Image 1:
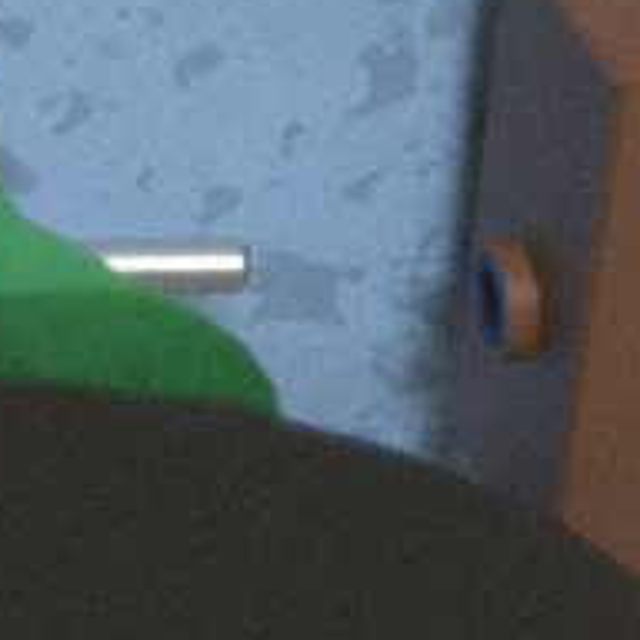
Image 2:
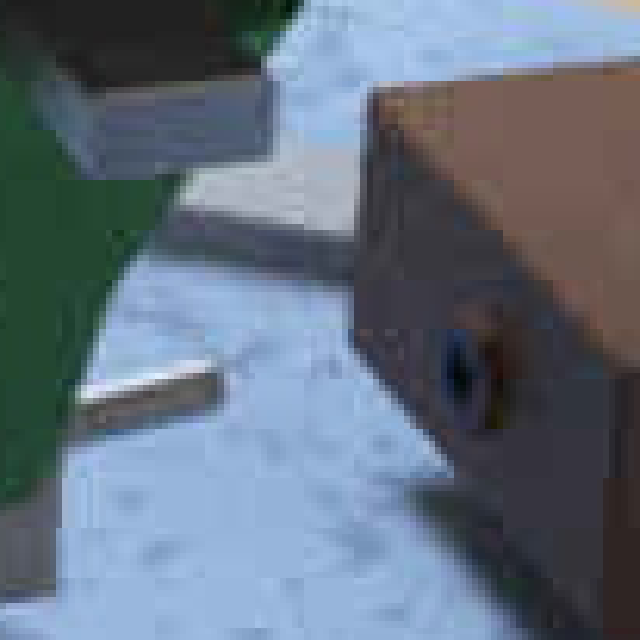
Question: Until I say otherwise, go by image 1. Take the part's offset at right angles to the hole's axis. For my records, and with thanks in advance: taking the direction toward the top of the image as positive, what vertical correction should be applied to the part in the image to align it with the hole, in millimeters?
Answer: -3.9 mm
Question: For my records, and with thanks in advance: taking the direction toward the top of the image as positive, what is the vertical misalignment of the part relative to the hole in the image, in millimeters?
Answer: +3.9 mm
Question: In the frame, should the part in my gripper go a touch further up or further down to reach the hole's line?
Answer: down
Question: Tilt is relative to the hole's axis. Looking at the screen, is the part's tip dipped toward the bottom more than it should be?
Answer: Yes
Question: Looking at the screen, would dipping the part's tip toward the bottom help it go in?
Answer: No
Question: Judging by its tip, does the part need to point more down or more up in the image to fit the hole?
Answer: up
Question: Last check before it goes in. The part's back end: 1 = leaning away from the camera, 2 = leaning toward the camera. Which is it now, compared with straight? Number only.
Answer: 1
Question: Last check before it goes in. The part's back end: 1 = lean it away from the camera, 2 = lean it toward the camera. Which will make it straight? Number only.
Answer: 2
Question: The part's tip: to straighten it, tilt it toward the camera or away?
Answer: Away, by 6°.
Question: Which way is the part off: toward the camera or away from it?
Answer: Toward the camera, 2.2 mm.
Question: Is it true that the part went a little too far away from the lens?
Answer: No
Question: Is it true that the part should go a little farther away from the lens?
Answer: Yes
